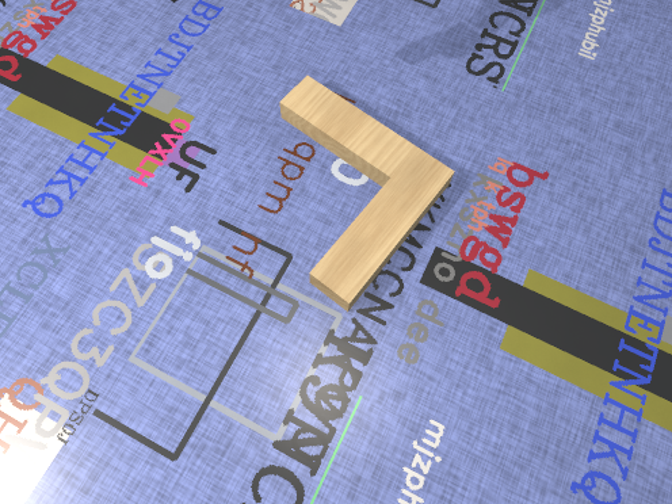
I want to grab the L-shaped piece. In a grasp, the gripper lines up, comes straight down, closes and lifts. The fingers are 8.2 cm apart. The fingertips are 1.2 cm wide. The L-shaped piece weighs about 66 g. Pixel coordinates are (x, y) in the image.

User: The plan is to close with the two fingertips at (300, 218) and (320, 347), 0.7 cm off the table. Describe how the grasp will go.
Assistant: A finger catches its edge, and pushes it aside.
